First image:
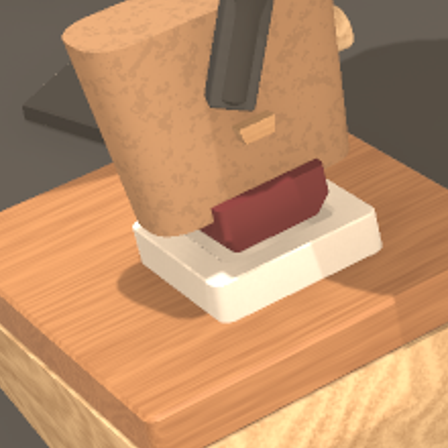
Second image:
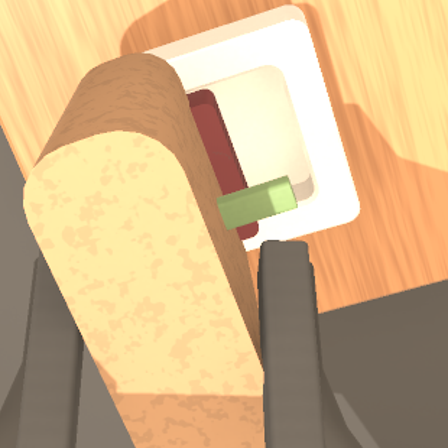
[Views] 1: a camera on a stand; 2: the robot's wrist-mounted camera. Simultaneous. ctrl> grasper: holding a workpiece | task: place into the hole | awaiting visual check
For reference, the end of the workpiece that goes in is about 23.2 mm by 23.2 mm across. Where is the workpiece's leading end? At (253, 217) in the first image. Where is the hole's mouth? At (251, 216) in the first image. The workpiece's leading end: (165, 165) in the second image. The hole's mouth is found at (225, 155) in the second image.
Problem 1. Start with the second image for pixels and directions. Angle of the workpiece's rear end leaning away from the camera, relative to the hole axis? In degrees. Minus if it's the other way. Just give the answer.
0
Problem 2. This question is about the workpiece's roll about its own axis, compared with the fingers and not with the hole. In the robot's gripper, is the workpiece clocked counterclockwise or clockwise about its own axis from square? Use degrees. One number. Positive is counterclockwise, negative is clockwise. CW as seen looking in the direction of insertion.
21
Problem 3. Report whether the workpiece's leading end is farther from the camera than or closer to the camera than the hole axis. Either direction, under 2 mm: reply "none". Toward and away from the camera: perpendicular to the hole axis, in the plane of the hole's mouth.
none
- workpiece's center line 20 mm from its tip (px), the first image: (230, 125)
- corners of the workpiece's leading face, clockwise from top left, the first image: (186, 222), (270, 182), (321, 212), (236, 254)
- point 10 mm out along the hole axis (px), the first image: (240, 172)
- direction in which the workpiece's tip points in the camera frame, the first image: [0.16, 0.86, 0.48]
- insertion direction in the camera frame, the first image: [0.15, 0.86, 0.49]
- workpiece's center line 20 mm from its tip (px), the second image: (163, 222)
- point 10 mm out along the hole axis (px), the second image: (226, 182)
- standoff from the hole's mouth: 4.8 mm
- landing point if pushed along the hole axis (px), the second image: (166, 153)
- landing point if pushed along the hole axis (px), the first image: (259, 239)
